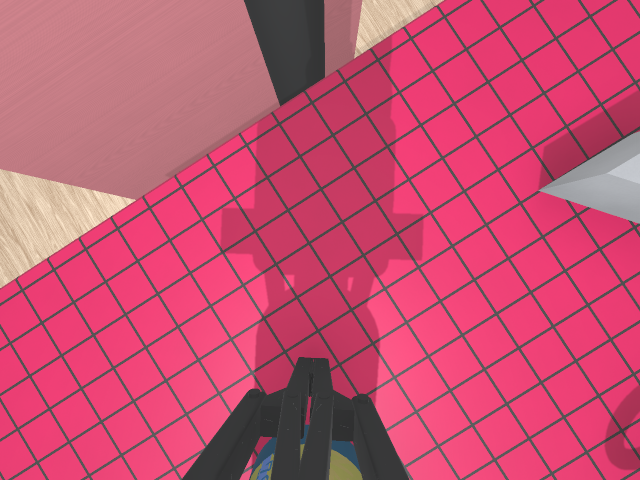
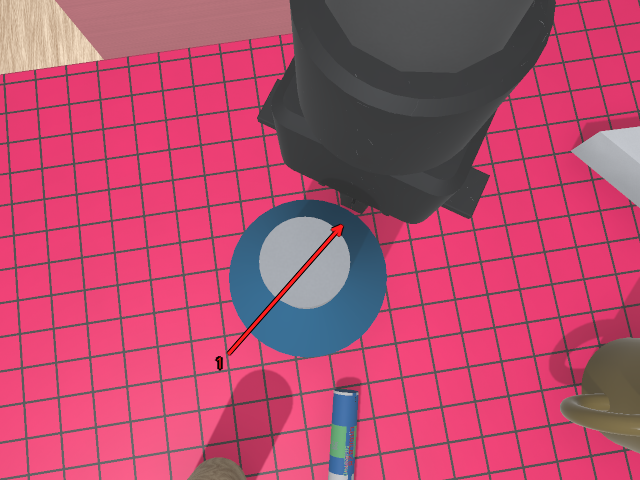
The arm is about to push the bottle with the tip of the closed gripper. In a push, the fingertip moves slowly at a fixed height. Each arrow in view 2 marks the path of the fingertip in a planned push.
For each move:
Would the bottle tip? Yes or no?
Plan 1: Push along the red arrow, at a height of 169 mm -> Yes
